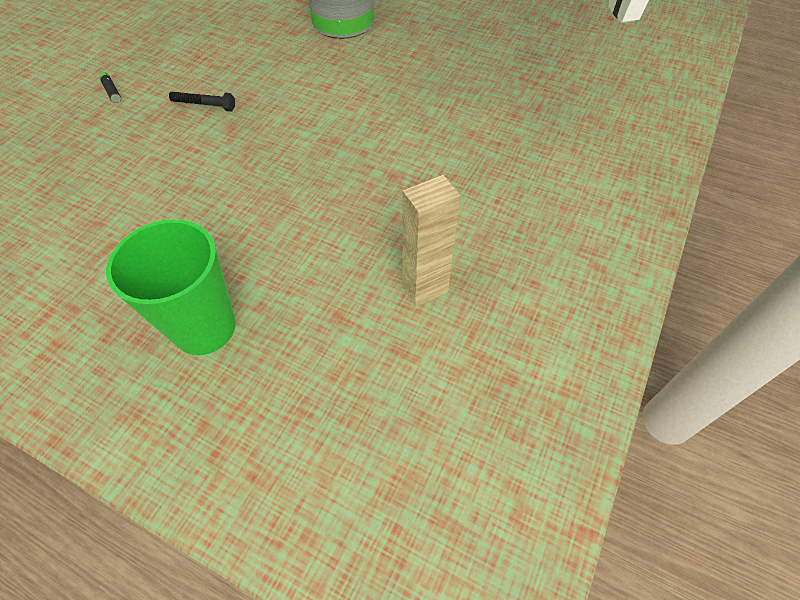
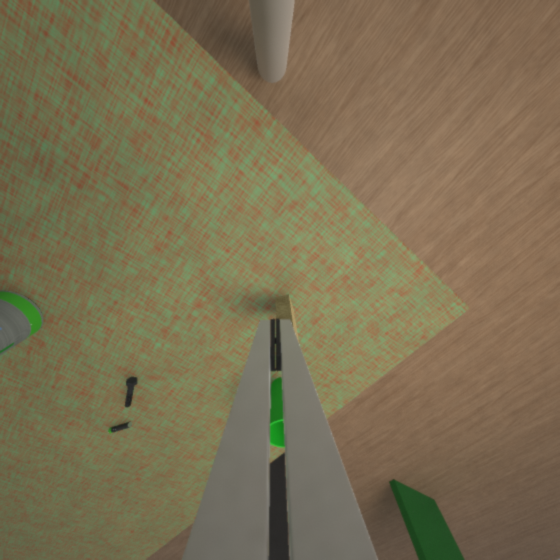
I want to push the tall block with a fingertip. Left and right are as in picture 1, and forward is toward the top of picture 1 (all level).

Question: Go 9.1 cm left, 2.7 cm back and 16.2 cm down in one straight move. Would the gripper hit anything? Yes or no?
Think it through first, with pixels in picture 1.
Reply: Path of the gripper's tip: [622, 15] to [431, 252]
Height above the table: 19.7 cm to 3.5 cm
After 15.6 cm, a finger hits the tall block at [458, 193].
Answer: Yes
